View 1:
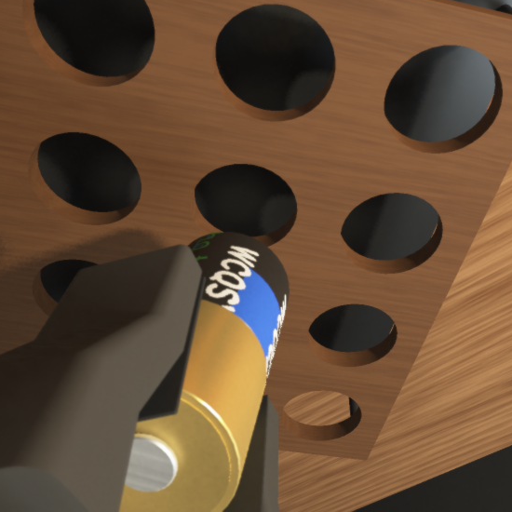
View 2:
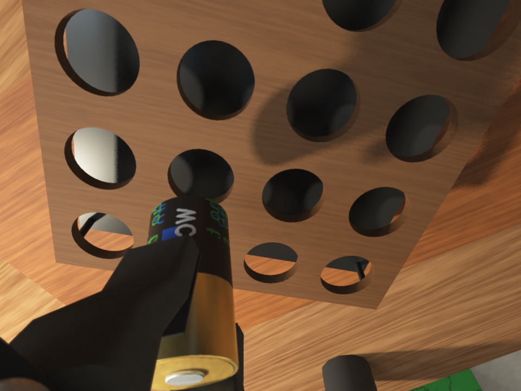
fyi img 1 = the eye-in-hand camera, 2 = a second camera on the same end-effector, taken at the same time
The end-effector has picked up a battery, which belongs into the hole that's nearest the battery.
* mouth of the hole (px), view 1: (244, 209)
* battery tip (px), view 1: (230, 286)
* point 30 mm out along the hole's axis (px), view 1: (235, 269)
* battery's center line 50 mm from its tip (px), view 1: (167, 414)
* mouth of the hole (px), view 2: (201, 179)
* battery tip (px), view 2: (189, 220)
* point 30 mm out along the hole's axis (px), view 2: (191, 211)
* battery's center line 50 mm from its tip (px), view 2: (186, 338)
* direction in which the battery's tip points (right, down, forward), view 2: [-0.13, -0.71, 0.69]
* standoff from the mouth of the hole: 36.8 mm
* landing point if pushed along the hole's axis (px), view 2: (202, 179)
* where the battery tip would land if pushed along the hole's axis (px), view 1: (242, 208)
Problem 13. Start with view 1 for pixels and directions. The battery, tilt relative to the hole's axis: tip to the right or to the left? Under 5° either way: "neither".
right
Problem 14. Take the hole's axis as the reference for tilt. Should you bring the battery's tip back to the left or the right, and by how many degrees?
The left, 9°
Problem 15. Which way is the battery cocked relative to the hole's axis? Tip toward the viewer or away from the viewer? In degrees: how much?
away, 13°
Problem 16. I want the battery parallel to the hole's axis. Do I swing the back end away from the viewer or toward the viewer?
away
